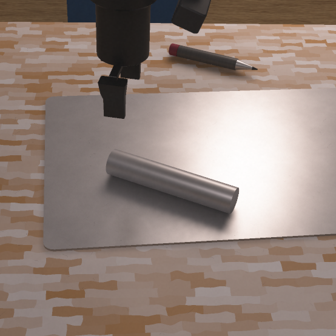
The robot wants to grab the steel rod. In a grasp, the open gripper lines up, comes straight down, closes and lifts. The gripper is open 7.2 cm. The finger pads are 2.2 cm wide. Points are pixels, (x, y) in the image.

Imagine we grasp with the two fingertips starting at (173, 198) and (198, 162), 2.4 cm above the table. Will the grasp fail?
Yes.
